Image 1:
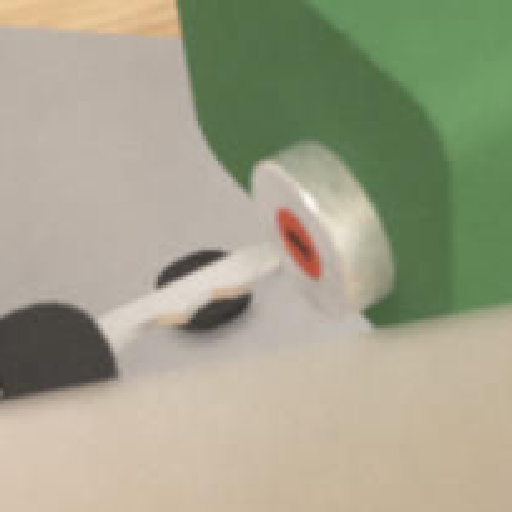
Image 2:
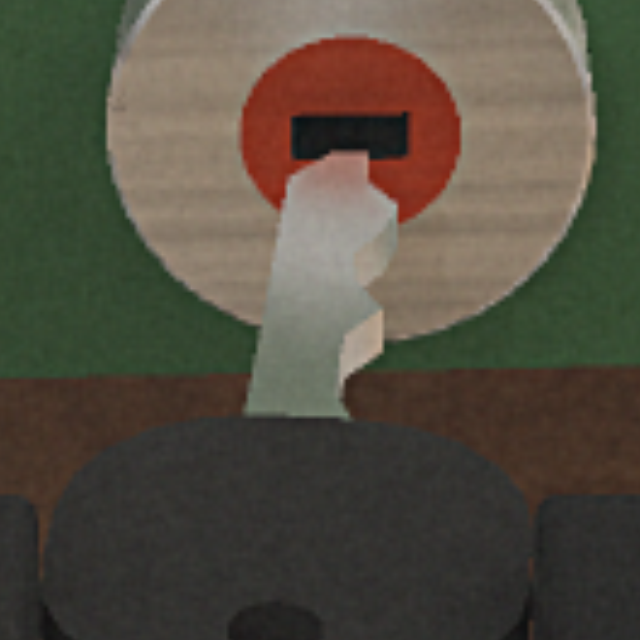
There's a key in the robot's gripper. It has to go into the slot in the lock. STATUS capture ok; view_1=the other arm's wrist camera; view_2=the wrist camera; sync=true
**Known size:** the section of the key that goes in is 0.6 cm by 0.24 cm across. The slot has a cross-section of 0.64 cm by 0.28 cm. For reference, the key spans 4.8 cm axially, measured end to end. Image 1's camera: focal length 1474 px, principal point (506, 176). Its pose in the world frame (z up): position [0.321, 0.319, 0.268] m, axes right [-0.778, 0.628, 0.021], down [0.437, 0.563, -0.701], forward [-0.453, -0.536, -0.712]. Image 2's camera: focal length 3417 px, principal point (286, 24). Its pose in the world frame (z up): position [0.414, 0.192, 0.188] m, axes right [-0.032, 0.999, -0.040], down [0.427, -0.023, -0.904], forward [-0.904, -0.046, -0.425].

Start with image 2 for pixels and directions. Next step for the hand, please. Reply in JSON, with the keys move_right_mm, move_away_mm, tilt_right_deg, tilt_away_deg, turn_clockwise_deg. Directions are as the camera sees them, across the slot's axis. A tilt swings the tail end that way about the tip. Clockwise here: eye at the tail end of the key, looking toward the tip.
{"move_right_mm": 0.0, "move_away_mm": 0.0, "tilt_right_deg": 3, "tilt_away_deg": 0, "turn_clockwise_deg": -2}
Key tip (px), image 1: (275, 257)
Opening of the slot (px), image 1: (298, 243)
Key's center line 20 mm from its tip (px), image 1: (151, 317)
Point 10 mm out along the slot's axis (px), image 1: (241, 275)
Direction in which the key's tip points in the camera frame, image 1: [0.81, -0.40, 0.42]
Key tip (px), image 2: (350, 173)
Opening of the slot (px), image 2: (350, 136)
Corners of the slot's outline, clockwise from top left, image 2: (290, 114), (408, 112), (410, 158), (292, 160)
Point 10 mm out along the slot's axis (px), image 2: (348, 225)
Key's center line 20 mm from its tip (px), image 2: (320, 368)
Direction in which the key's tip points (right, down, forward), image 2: [0.09, -0.42, 0.90]
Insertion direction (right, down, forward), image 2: [0.03, -0.43, 0.90]
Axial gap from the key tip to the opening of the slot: 4.2 mm
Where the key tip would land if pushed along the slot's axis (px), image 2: (351, 137)
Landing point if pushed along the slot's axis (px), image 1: (299, 244)
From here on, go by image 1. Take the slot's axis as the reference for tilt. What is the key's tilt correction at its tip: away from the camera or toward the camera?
The tip needs 2° away from the camera.
